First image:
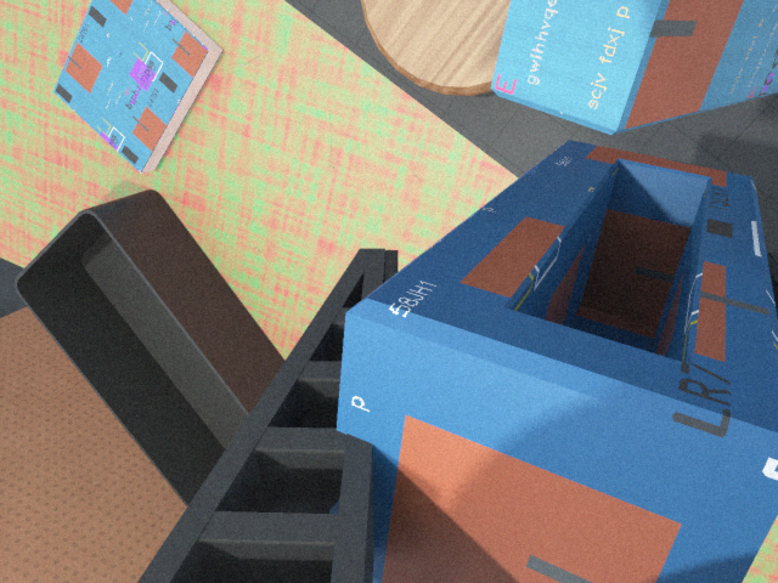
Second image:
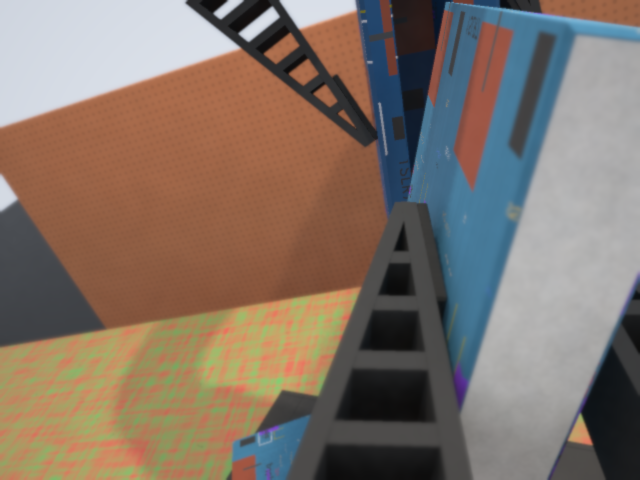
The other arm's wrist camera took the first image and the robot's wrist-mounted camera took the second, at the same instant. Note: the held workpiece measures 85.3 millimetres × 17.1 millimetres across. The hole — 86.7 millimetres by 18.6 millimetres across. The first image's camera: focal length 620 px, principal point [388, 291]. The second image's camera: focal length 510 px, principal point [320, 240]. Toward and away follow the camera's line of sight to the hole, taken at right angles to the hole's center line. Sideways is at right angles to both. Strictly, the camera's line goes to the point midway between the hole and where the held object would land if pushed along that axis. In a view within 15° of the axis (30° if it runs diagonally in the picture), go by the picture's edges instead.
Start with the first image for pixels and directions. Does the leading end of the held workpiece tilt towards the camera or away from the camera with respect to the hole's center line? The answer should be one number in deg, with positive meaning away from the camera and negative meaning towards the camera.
+2
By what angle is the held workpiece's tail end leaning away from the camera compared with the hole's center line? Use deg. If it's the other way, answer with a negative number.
-2
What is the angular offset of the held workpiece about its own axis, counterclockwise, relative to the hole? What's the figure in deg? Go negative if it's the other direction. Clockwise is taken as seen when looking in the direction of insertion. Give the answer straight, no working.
-17
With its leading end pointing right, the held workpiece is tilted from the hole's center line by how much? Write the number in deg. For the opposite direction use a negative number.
-4
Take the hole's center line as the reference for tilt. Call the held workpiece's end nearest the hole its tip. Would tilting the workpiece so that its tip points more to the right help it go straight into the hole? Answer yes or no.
yes
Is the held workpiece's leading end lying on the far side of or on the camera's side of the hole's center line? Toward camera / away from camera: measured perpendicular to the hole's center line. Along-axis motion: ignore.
far side
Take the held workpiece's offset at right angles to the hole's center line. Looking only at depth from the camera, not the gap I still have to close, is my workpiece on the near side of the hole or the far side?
It's on the far side.
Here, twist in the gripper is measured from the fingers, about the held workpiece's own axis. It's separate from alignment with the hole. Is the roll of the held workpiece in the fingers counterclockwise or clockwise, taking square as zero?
clockwise
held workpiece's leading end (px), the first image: [681, 91]
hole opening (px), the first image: [641, 221]
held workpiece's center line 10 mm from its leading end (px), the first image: [706, 26]
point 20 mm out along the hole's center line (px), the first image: [679, 95]
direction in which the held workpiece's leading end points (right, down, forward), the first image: [-0.15, 0.85, 0.51]
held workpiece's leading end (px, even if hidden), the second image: [444, 150]
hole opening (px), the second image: [430, 103]
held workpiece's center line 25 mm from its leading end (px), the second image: [454, 176]
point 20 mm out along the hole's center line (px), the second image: [441, 118]
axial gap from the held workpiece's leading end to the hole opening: 19 mm
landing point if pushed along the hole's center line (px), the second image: [433, 133]
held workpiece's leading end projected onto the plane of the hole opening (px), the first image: [647, 204]
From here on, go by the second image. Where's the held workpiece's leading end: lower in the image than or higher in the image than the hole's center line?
lower
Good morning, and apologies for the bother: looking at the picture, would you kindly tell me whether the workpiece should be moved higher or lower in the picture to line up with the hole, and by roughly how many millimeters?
Higher, by 11 mm
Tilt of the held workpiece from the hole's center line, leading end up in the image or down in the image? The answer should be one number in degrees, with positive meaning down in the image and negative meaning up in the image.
+1
